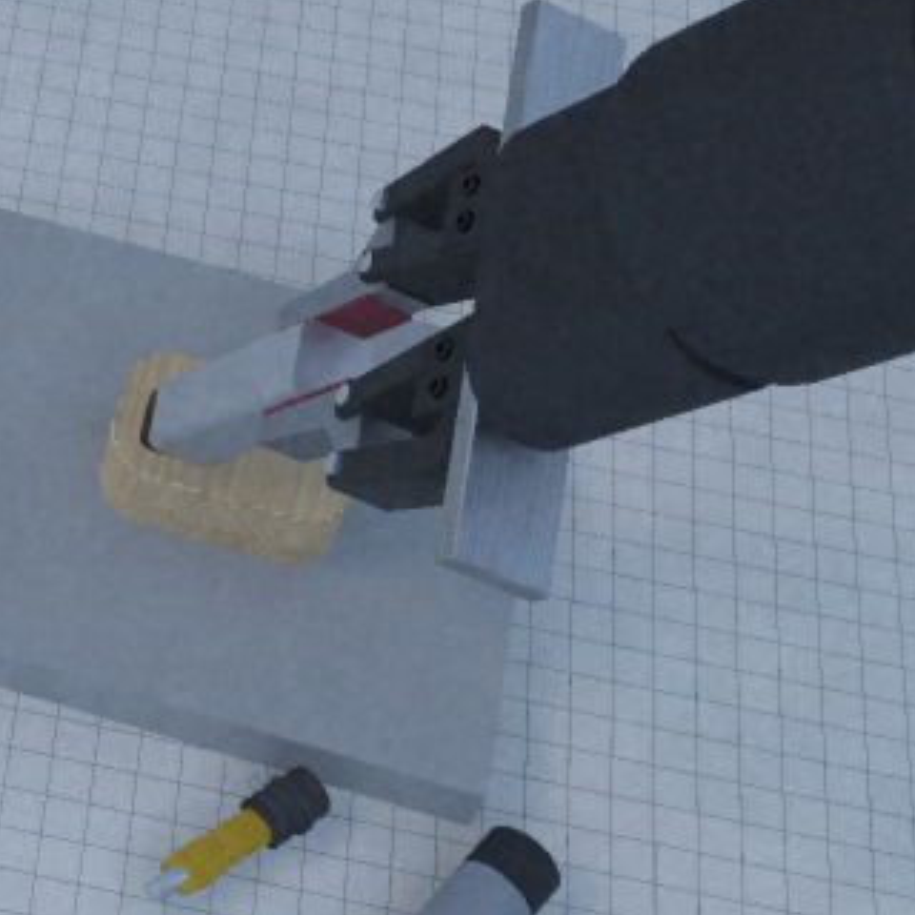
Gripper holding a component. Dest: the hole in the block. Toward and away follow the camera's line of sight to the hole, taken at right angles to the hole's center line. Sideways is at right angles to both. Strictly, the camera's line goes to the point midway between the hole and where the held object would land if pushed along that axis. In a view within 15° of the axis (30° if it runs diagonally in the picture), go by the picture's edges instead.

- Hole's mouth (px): [182, 426]
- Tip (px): [186, 424]
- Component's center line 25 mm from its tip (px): [244, 401]
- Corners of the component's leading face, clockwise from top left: [161, 376], [225, 402], [212, 472], [146, 446]
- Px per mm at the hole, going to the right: 4.3
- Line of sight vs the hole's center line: 34 deg
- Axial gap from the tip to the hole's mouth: 6 mm
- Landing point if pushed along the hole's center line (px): [182, 437]
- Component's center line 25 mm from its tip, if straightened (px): [206, 365]
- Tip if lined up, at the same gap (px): [186, 413]

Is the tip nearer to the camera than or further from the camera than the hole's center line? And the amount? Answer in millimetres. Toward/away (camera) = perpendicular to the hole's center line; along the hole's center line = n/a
3 mm nearer

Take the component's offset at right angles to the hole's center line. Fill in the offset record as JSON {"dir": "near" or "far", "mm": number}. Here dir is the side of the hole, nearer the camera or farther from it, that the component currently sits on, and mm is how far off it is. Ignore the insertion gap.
{"dir": "near", "mm": 3}

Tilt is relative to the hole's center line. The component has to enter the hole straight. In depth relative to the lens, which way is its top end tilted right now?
Toward the lens
